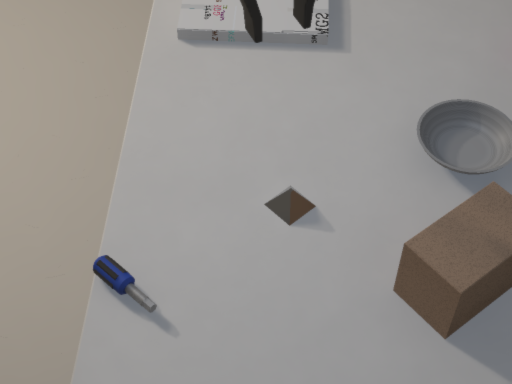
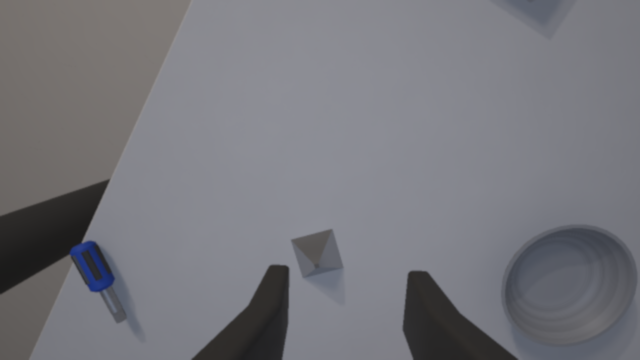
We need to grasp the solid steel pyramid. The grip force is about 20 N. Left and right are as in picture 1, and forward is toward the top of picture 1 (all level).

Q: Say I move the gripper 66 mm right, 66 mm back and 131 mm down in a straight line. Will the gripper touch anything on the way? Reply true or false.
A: false
